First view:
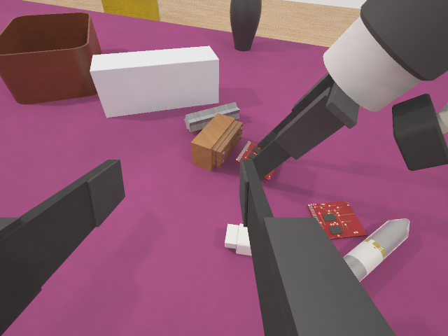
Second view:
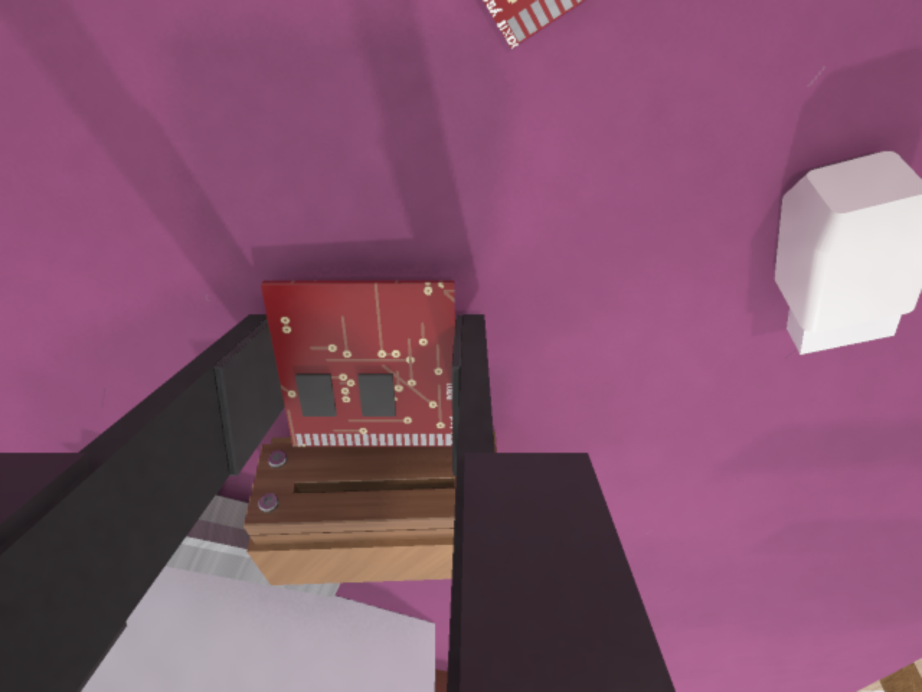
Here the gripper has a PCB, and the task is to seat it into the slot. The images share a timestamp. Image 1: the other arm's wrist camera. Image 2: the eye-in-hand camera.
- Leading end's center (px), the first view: (242, 149)
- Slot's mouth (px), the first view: (232, 143)
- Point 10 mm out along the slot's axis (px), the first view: (240, 145)
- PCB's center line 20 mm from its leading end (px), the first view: (256, 159)
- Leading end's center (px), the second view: (375, 444)
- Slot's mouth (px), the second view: (374, 485)
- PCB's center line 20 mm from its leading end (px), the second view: (368, 376)
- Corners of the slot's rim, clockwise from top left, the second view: (295, 482), (454, 477), (454, 487), (293, 492)
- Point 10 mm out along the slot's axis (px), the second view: (369, 465)
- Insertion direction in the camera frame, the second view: [0.00, 0.67, 0.75]
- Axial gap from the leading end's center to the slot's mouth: 13.6 mm
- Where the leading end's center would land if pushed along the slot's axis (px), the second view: (381, 472)
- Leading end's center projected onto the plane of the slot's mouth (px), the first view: (231, 146)
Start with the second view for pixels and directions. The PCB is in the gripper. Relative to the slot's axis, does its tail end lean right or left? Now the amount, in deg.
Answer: 6° right
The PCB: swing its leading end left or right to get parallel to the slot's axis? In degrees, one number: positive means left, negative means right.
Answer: -6
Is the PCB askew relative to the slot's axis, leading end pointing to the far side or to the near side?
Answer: Near side
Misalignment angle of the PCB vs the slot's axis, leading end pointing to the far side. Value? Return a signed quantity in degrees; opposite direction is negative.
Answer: -17
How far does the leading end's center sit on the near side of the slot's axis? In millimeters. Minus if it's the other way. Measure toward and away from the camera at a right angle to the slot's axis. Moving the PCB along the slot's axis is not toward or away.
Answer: -3.1
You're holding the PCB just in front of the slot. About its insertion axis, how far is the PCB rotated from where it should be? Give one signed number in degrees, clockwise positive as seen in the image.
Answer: +2°
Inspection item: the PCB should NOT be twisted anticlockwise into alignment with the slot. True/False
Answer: False
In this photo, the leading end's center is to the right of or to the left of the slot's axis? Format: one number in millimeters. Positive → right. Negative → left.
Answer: 2.5
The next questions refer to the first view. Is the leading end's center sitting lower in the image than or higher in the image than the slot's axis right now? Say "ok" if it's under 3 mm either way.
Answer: Lower
